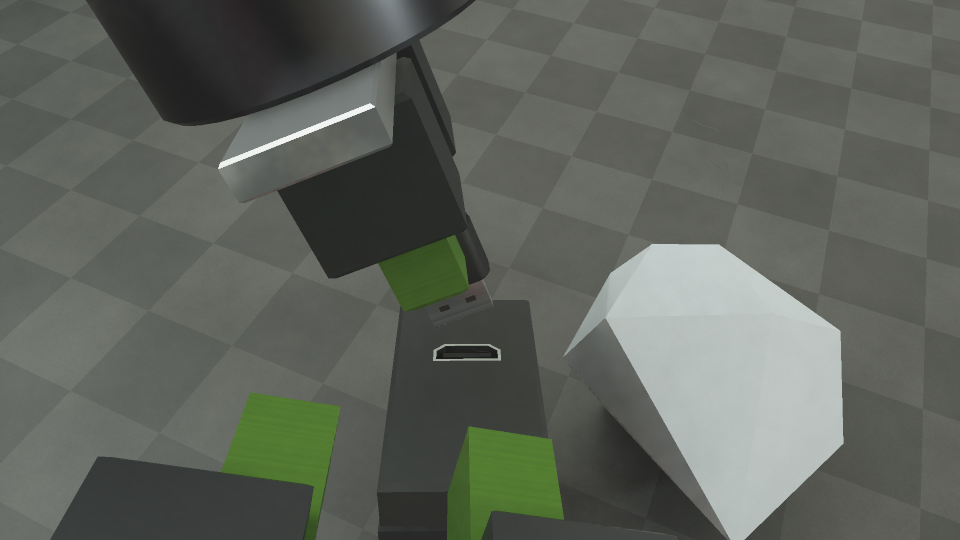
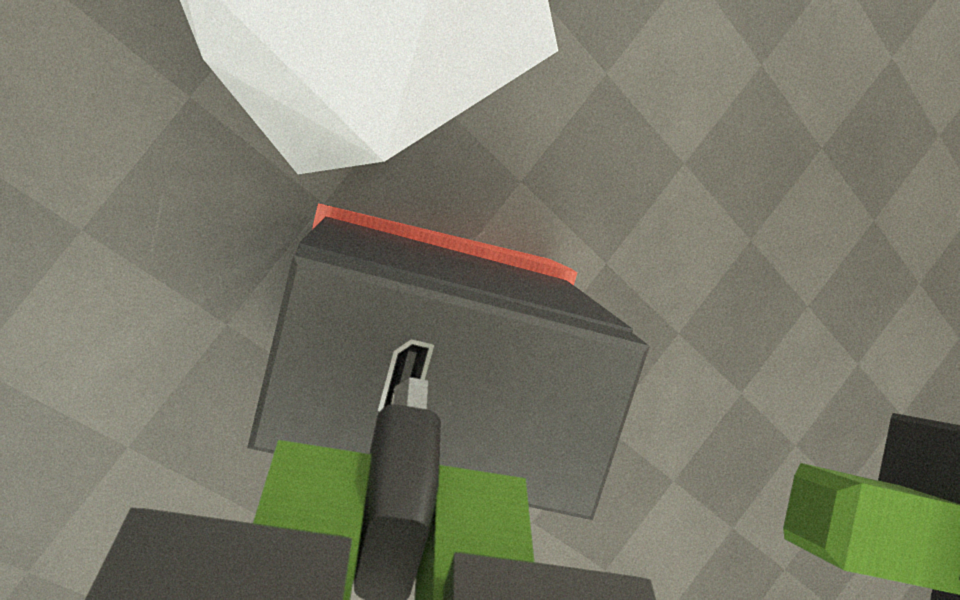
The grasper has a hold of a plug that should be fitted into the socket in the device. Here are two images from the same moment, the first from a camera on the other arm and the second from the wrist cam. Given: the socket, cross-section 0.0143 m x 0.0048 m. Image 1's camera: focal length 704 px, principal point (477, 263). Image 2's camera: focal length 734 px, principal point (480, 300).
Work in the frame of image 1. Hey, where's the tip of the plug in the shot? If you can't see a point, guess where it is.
(463, 312)
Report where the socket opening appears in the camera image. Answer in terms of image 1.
(467, 352)
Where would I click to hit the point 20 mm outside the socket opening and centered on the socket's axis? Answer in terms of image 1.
(467, 280)
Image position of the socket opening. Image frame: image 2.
(404, 384)
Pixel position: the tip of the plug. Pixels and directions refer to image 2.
(404, 413)
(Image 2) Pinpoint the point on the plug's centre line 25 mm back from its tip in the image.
(391, 547)
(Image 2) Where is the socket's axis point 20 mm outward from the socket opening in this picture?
(406, 429)
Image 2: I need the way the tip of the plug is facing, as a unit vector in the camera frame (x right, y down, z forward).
[-0.02, -0.52, 0.85]
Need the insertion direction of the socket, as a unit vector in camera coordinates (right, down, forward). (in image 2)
[-0.12, -0.20, 0.97]
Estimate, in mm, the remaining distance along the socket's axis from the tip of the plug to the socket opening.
11.5 mm
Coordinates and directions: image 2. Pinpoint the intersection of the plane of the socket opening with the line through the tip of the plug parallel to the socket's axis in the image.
(403, 389)
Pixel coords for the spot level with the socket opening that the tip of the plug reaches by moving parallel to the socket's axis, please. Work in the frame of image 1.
(463, 352)
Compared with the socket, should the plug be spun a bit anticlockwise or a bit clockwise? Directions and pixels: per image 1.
clockwise
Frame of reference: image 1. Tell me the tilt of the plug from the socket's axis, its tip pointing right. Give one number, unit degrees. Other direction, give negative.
21
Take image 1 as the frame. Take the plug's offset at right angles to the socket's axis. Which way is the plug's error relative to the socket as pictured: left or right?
Left
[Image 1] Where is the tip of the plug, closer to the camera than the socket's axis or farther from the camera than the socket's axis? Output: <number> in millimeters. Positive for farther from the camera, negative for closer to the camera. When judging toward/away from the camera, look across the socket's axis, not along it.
0.0
